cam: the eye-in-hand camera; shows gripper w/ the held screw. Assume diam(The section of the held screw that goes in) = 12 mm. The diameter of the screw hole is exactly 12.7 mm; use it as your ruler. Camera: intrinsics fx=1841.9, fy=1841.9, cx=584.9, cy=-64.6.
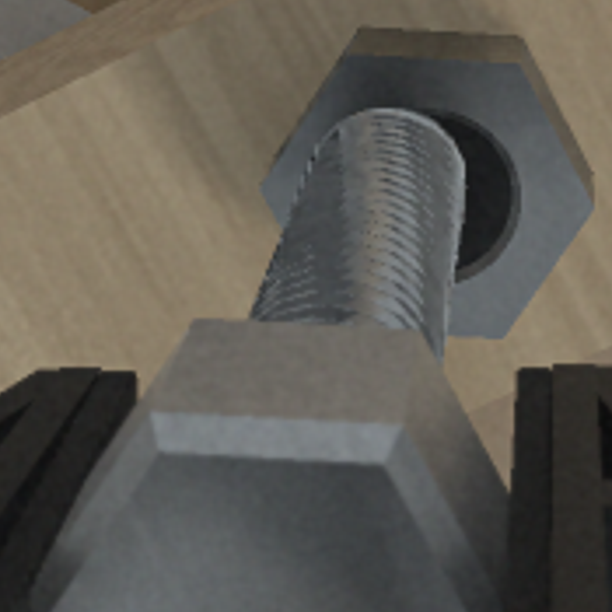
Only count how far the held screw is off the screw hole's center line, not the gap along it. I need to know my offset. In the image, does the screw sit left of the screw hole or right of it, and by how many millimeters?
Left of it, 3.1 mm
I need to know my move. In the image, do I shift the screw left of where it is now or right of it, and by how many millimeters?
Right of it, 3.1 mm
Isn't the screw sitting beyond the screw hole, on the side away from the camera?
No
